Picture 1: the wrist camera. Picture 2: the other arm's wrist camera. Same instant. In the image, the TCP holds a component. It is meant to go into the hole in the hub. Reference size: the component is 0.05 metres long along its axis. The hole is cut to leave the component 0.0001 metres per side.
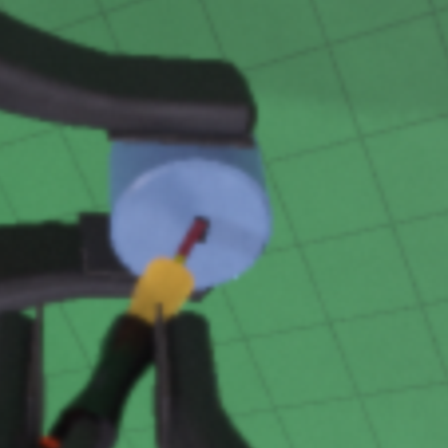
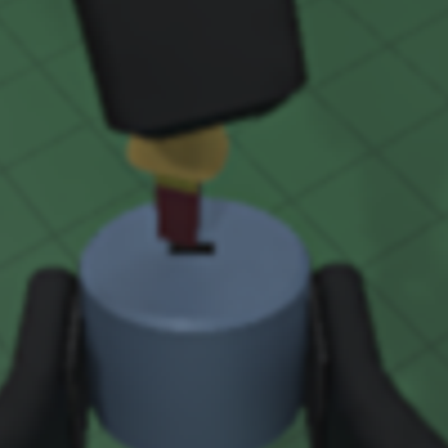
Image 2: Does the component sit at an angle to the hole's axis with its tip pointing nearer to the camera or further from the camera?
further
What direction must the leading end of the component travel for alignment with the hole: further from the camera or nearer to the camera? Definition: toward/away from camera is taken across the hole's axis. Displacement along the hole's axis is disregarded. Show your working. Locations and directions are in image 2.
Image 2: tip at [178, 237], hole at [192, 248]
Image 1: tip at [194, 230], hole at [200, 230]
Let g be the gap along the axis, d the offset away from image 2's camera, and s the offset to the right in image 2
s ≈ -1.2 mm
In image 2 it looks 1.0 mm out along the axis: 0.83 g + 0.56 d = 1.0
In image 1 it looks -0.7 mm across the axis (right is positive): 0.96 d - 0.27 s = -0.7
Solving: g = 1.9 mm, d = -1.1 mm
So: further
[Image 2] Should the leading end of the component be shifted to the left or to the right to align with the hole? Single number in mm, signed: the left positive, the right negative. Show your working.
Tip at [178, 237], hole at [192, 248]
Gap along the axis ≈ 2.0 mm
Pushed straight in, it lands at [178, 254]
Its miss has a component of 13.6 px to the left
Scale that way ≈ 10.96 px/mm
Offset = 13.6 / 10.96 = 1.2 mm
So: -1.2
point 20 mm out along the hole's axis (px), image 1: [212, 331]
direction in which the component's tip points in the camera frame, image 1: [0.37, -0.58, 0.72]
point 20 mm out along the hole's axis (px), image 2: [189, 50]
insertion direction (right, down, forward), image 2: [0.02, 0.84, 0.55]
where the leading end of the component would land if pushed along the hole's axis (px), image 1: [193, 221]
